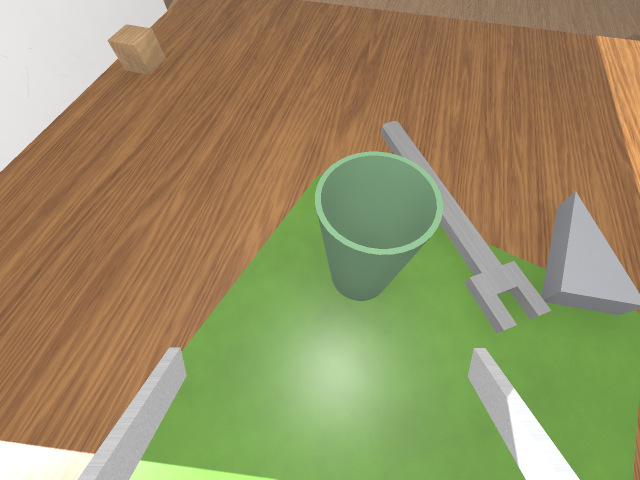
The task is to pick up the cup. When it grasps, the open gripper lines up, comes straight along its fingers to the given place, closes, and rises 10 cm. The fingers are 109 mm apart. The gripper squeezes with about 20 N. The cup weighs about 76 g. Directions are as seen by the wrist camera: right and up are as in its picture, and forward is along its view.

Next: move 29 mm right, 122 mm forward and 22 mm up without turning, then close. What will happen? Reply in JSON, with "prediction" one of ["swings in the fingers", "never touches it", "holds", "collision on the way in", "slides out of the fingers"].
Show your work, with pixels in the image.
Open fingertips: (290, 270) and (428, 269)
Their height above the table: 39 mm
Way in: clear.
The fingers overlap it by 31 mm from their tips.
Width at the pads: 56 mm
Once gripped, the pads press on it about 20° from head-on.
Weight: about 76 g
Center of mass: (366, 245)
The pads can hold that.
Answer: {"prediction": "holds"}

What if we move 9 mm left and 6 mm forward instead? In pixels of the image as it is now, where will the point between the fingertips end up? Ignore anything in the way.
(304, 354)

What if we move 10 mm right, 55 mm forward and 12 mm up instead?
(342, 300)

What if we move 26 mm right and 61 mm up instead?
(394, 200)

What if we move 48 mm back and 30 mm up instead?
(330, 311)
